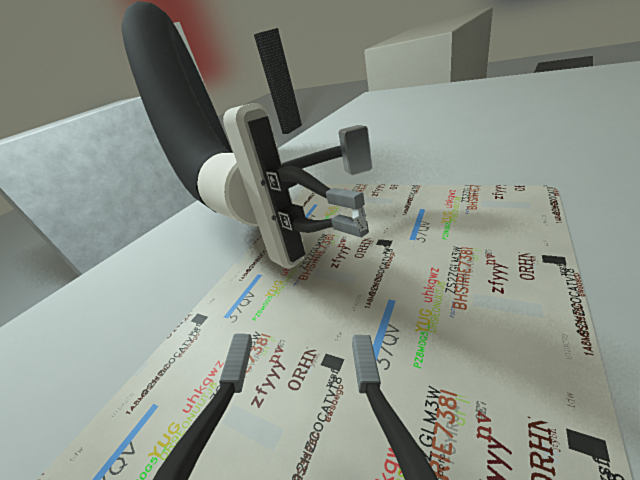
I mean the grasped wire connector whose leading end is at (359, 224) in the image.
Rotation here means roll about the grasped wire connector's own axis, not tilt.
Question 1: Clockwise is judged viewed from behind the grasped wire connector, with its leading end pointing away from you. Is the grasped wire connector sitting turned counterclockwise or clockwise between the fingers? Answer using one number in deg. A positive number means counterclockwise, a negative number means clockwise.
-21

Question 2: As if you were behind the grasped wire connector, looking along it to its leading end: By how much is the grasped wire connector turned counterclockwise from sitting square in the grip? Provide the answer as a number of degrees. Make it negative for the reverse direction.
-21

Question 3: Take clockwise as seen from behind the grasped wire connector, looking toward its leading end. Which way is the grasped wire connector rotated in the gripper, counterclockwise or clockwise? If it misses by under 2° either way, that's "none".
Clockwise
